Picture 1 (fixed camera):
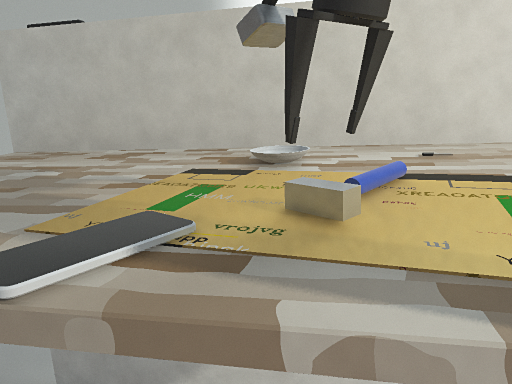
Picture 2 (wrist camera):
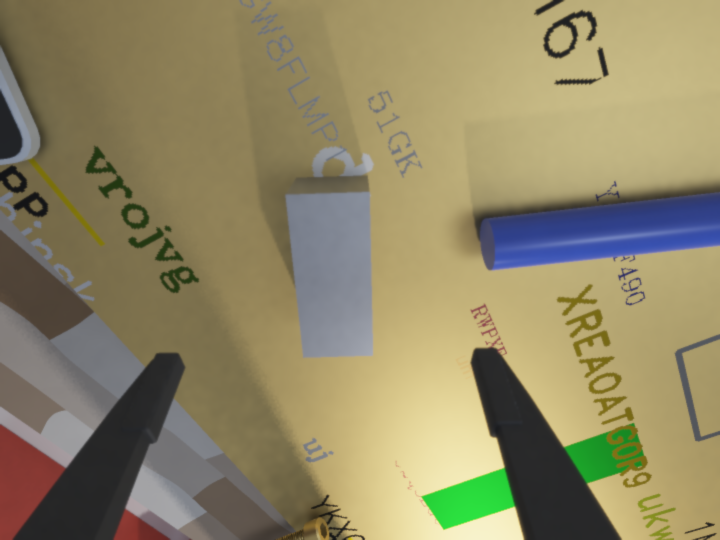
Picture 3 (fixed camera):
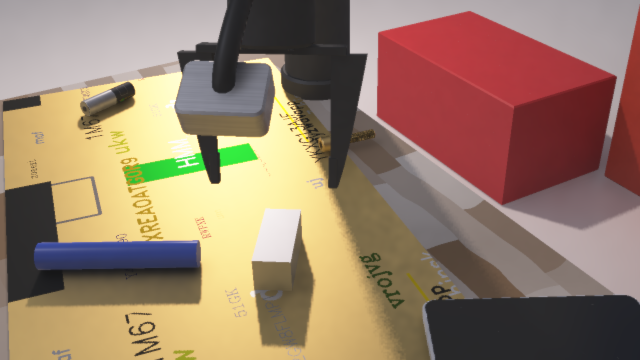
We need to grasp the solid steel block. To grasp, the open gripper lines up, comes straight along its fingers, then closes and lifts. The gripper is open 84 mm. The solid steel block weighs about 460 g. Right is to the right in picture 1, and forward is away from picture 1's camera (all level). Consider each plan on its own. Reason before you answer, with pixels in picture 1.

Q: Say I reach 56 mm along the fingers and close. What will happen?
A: Open fingertips: [282, 198] and [336, 183]
Their height above the table: 19 mm
Way in: clear.
The fingers overlap it by 10 mm from their tips.
Width at the pads: 29 mm
Once gripped, the pads press on it head-on.
Weight: about 460 g
Center of mass: [321, 197]
The pads can hold that.
Answer: It's held firmly, and lifts cleanly.

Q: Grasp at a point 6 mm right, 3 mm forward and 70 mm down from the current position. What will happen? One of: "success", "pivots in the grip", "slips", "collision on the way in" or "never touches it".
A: Open fingertips: [301, 216] and [353, 198]
Their height above the table: 4 mm
Way in: clear.
The fingers overlap it by 26 mm from their tips.
Width at the pads: 29 mm
Once gripped, the pads press on it head-on.
Weight: about 460 g
Center of mass: [321, 197]
The pads can hold that.
Answer: success

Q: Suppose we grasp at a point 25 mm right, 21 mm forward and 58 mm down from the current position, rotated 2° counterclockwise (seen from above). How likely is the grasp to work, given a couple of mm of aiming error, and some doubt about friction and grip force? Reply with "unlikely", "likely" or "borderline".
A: Open fingertips: [320, 198] and [365, 183]
Their height above the table: 15 mm
Way in: a finger hits the solid steel block at [325, 187].
Answer: unlikely
